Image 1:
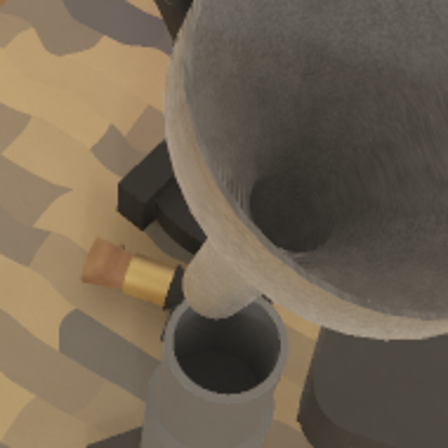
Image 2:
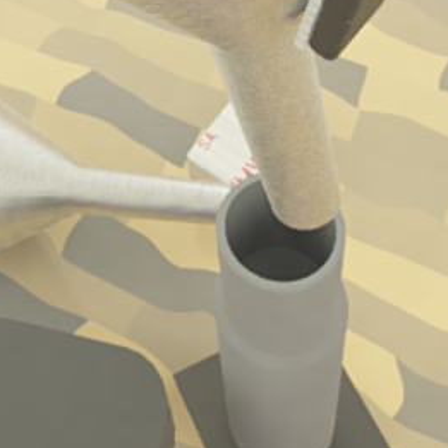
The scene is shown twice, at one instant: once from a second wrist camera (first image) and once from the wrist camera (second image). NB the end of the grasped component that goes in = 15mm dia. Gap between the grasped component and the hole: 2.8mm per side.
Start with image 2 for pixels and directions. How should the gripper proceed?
Swing the grasped component's rear end 10.6° to the right and 7.5° nearer to the camera, pivoting on its tip. Shift the grasped component 4 mm to the left and 3 mm further from the camera. Then push it straight in.
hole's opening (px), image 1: (227, 342)
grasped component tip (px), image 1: (215, 285)
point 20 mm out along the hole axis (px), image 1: (238, 301)
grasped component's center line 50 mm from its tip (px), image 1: (305, 196)
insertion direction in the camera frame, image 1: [-0.14, 0.46, 0.88]
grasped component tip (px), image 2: (305, 198)
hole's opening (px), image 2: (279, 227)
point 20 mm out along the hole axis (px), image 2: (279, 177)
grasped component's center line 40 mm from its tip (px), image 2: (259, 40)
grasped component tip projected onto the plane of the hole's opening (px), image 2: (304, 244)
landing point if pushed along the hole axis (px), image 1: (206, 324)
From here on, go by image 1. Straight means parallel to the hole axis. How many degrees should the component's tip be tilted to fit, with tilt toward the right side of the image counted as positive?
11.0°
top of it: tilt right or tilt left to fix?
left
